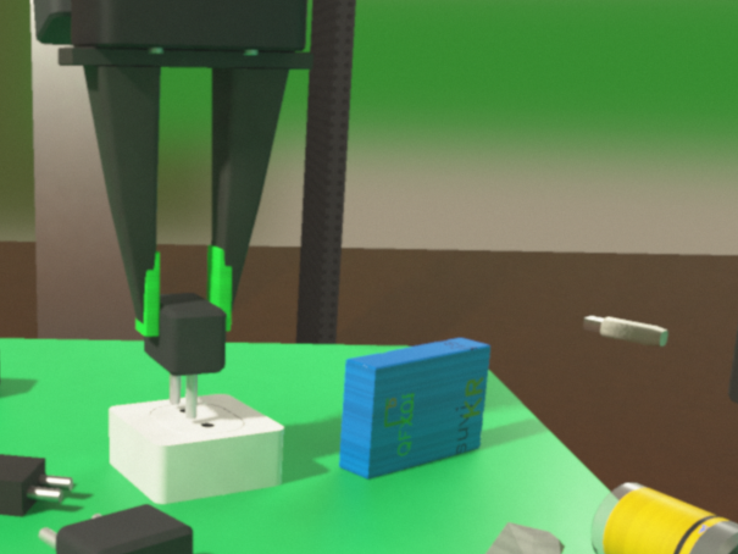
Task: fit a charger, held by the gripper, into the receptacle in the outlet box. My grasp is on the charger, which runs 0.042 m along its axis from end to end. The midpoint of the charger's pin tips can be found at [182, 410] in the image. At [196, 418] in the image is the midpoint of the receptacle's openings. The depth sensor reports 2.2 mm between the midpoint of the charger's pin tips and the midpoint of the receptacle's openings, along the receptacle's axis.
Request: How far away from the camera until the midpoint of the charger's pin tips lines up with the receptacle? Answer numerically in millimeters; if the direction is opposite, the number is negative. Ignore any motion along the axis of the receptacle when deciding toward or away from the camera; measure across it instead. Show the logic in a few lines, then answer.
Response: Tip at [182, 410], receptacle at [196, 418]
Gap along the axis ≈ 2.2 mm
Pushed straight in, it lands at [182, 416]
Its miss has a component of 1.7 px farther from the camera
Scale that way ≈ 0.8 px/mm
Offset = 1.7 / 0.8 = 2.1 mm
=> -2.1

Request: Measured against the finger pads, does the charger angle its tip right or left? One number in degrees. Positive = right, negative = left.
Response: 0

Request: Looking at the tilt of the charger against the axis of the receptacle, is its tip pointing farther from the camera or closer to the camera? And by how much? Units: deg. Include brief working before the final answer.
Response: Tip at [182, 410]
30 mm back along its center line: [184, 334]
If it were straight, that would be at [184, 334]
The difference has a component of 0.0 px closer to the camera
At about 0.62 px/mm, that's 0.0 / 0.62 = 0.0 mm
Its back end leans asin(0.0 / 30) = 0° that way
=> 0 degrees

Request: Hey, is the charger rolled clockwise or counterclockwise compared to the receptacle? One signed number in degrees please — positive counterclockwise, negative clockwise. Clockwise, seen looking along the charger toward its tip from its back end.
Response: -6

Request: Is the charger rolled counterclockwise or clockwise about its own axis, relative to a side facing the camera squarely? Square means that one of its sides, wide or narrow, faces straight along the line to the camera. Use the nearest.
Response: counterclockwise

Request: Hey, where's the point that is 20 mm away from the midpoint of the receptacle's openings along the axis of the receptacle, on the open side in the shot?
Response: [197, 367]

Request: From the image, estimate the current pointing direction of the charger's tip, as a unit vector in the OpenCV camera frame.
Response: [-0.02, 0.96, 0.29]

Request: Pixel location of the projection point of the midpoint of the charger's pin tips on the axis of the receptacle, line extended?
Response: [196, 412]

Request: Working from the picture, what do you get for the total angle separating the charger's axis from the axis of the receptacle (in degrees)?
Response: 0 degrees
